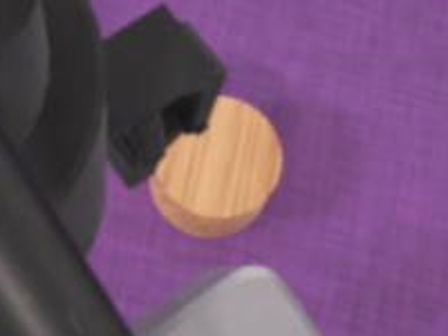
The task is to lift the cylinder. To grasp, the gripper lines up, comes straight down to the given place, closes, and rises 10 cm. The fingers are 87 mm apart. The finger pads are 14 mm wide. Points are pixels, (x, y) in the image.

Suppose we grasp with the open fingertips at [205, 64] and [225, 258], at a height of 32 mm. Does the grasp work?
Yes.
